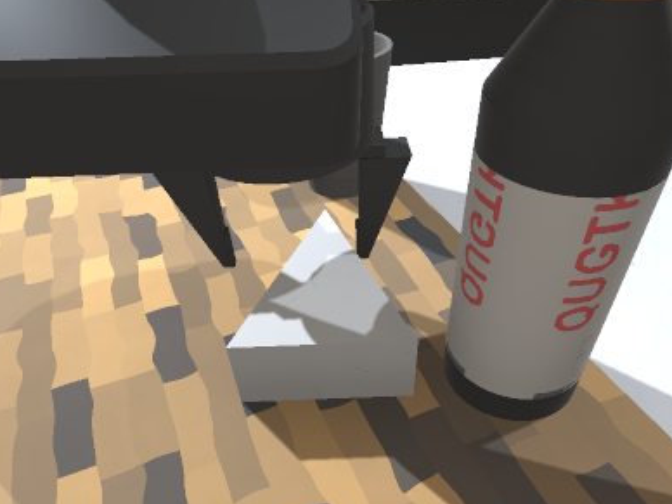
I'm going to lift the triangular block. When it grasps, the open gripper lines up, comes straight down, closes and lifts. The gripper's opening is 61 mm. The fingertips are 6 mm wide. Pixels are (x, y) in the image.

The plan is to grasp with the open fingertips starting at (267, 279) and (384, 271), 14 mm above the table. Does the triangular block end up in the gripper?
Yes.
